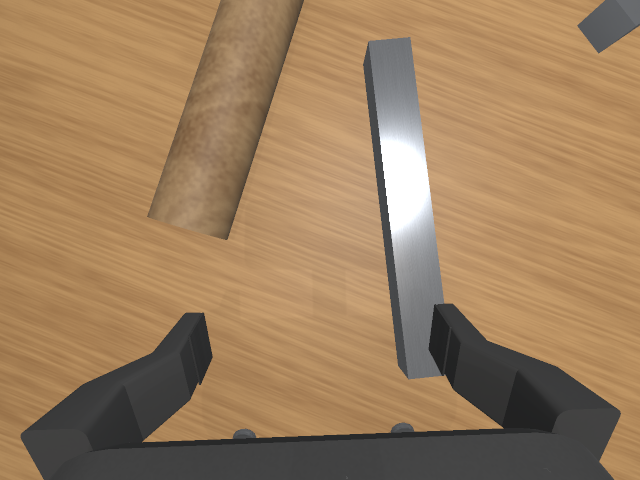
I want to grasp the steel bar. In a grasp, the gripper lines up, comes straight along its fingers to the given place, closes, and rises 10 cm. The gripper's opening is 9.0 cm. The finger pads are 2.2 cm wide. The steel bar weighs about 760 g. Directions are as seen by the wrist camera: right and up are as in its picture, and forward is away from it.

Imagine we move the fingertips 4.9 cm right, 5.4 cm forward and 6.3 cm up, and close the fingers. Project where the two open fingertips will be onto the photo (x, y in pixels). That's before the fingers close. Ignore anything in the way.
(326, 198) and (480, 193)

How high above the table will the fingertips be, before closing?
1.3 cm

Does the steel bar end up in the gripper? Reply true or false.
true

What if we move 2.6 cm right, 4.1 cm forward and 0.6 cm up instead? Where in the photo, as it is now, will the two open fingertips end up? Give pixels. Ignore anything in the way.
(284, 299) and (450, 293)

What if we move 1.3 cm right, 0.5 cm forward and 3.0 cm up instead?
(244, 259) and (457, 252)
